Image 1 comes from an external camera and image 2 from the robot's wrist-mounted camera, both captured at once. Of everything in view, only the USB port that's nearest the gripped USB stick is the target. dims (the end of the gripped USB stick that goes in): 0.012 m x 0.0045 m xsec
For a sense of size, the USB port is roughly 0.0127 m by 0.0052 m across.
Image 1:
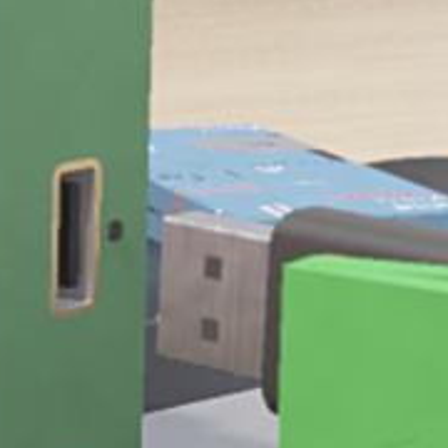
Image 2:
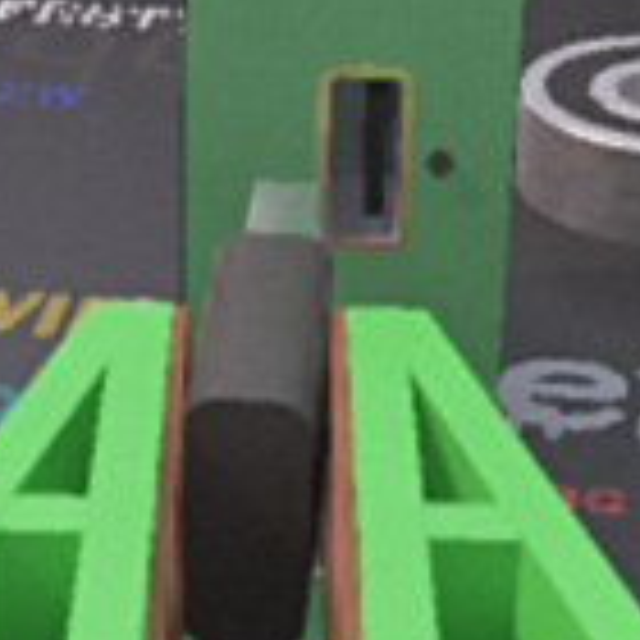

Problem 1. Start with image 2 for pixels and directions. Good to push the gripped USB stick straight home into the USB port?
Not yet. Swing the gripped USB stick's tail end 3.1° to the right, pivoting on its leading end. Shift the gripped USB stick 5 mm to the right and 1 mm toward the viewer. Then guide it straight in.
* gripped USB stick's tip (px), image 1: (175, 282)
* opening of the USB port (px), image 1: (75, 238)
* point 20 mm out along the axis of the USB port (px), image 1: (262, 270)
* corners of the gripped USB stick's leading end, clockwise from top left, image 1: (161, 216), (196, 209), (189, 347), (154, 355)
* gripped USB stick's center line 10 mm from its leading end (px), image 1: (271, 304)
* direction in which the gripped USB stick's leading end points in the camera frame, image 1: [-0.63, -0.18, 0.76]
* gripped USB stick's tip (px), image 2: (287, 262)
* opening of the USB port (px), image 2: (363, 160)
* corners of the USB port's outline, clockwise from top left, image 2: (329, 75), (404, 77), (397, 242), (324, 240)
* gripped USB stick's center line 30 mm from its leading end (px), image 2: (248, 506)
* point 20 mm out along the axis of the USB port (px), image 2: (366, 285)
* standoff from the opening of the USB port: 15 mm
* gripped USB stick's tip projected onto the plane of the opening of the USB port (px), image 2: (290, 171)
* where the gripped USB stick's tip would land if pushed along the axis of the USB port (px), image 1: (38, 257)
